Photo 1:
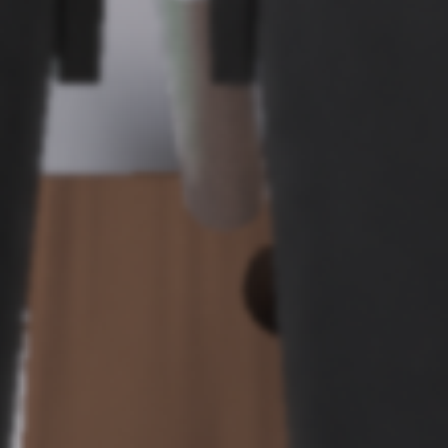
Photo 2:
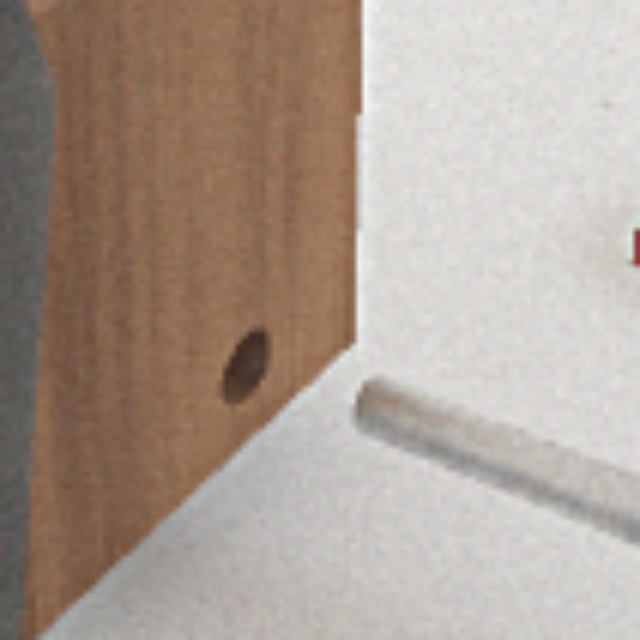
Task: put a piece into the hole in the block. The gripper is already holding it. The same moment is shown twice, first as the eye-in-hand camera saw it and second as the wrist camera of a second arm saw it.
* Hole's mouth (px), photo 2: (246,369)
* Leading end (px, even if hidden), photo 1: (225,196)
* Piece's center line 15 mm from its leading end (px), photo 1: (214,104)
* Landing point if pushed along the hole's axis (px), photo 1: (226,255)
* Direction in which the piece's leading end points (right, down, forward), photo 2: [-0.84, -0.26, 0.47]
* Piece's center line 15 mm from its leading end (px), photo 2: (494,453)
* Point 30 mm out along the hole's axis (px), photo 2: (498,483)
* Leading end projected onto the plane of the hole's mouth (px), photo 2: (278,363)
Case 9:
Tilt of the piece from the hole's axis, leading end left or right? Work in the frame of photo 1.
Right
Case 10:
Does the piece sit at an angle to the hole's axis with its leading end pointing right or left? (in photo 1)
Right
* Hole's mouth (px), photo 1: (296,287)
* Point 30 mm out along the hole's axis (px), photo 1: (306,111)
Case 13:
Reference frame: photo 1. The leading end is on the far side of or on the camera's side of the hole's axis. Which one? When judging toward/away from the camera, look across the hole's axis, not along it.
Far side
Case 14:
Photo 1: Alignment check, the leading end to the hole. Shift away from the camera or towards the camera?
Towards
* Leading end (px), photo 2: (365,401)
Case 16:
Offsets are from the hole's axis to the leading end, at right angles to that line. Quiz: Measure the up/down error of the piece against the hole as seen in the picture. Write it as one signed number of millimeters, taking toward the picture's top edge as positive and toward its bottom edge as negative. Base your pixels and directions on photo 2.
+2 mm
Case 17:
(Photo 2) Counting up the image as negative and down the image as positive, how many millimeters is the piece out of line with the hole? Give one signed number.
-2 mm
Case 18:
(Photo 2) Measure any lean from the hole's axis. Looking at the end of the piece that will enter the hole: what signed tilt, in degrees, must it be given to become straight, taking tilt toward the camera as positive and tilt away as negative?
-2°
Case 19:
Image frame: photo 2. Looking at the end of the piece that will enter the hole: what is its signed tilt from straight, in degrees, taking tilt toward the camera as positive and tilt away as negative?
2°
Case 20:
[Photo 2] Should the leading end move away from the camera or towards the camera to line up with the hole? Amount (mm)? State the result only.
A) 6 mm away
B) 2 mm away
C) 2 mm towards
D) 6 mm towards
D
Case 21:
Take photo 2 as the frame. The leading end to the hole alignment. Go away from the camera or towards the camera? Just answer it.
Towards
